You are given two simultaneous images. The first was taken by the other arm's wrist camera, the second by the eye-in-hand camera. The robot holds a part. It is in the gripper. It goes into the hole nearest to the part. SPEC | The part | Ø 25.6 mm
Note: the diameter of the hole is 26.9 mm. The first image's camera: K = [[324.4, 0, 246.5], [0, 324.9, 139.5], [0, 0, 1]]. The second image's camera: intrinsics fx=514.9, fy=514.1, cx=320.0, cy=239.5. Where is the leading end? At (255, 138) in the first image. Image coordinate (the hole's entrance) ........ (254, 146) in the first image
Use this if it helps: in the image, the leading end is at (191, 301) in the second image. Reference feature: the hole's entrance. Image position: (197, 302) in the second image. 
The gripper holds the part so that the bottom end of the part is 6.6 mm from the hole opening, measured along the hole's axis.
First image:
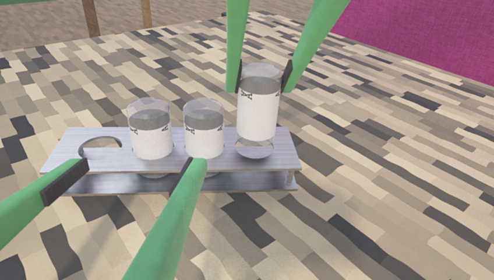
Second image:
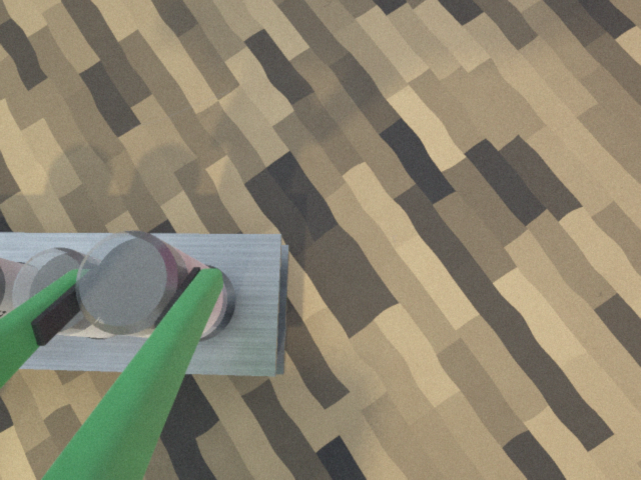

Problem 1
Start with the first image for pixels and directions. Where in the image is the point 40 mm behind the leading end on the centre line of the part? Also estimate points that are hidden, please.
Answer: (259, 84)
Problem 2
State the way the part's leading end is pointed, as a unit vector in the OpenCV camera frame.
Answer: [-0.05, 0.82, 0.58]
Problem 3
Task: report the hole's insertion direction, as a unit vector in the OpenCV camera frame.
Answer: [-0.06, 0.82, 0.57]
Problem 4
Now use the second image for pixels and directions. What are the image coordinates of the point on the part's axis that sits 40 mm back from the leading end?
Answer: (139, 285)
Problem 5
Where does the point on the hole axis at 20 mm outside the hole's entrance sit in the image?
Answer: (176, 295)
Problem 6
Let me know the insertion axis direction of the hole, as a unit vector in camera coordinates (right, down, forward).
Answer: [0.08, 0.22, 0.97]
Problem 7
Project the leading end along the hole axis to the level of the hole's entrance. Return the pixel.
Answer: (197, 303)
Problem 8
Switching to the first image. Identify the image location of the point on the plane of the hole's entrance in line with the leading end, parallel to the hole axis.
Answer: (254, 146)
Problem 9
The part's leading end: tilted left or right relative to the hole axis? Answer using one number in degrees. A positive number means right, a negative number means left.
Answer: 0
